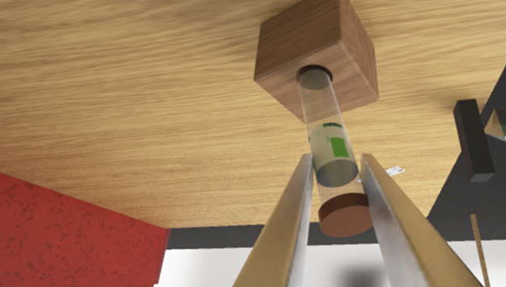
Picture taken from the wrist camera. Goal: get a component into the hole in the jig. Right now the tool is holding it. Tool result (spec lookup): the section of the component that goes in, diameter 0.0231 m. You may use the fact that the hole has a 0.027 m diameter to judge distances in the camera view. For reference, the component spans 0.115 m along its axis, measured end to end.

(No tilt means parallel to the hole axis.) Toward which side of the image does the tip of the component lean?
Left
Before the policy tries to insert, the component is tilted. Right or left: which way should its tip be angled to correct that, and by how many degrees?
Right, 9 degrees
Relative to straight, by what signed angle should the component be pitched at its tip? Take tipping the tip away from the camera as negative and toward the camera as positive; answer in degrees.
+17°
